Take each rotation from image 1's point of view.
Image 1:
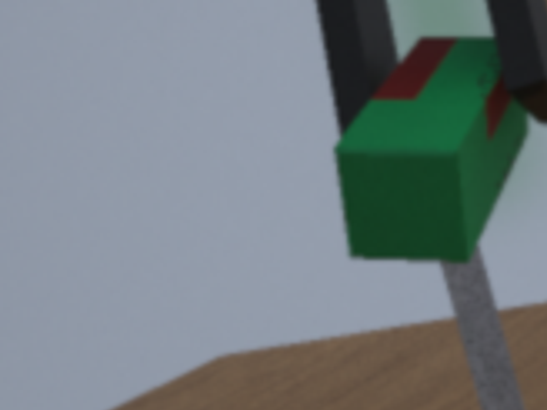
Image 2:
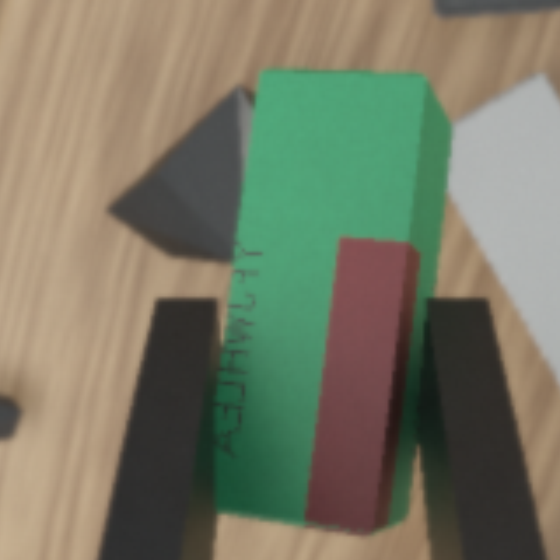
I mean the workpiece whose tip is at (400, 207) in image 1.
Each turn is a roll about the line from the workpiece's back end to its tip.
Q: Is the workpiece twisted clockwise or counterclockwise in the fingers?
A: clockwise
